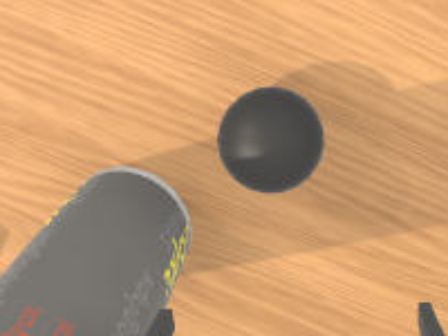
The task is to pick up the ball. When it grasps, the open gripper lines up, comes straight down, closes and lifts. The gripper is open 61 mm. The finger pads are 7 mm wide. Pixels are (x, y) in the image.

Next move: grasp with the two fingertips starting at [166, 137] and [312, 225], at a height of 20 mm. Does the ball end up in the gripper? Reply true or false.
false
